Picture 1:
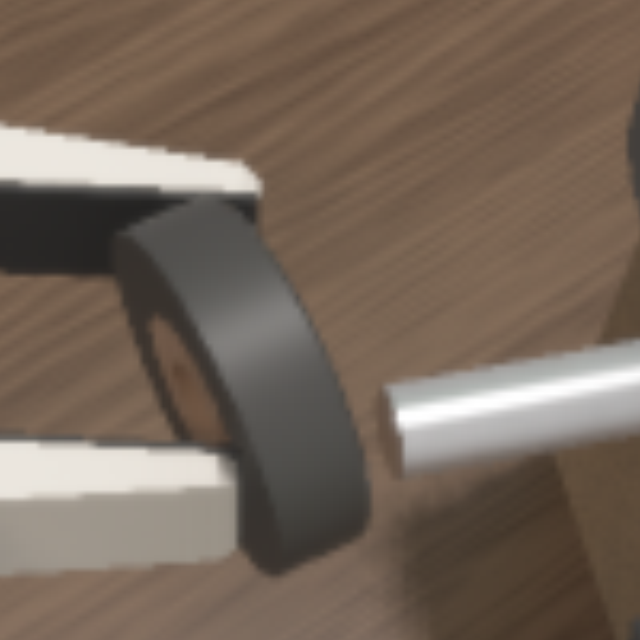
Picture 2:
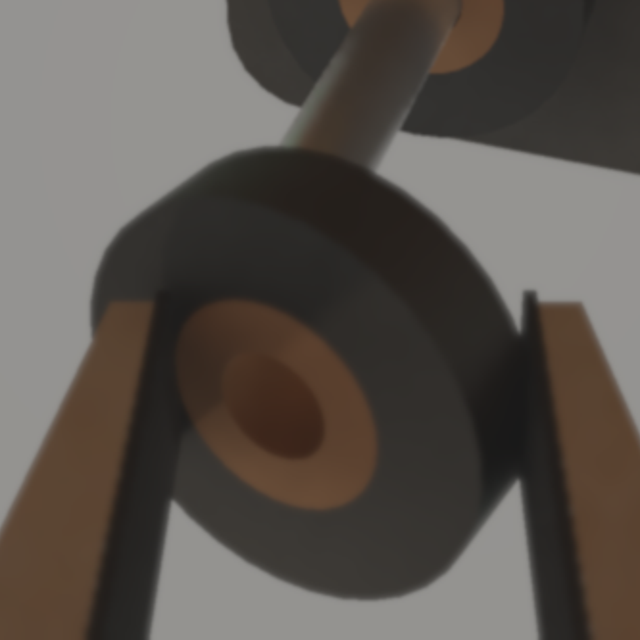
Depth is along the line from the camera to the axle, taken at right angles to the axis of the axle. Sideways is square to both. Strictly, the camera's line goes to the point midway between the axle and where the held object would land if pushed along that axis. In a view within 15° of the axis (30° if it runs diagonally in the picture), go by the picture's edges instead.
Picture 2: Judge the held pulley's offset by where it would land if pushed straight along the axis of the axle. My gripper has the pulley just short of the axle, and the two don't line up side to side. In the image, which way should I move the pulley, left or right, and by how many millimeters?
Left, 8.7 mm
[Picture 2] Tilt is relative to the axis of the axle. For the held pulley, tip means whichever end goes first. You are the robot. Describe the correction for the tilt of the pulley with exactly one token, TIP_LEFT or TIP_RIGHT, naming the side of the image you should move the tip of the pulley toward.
TIP_LEFT
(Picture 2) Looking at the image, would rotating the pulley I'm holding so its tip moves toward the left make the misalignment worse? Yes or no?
No
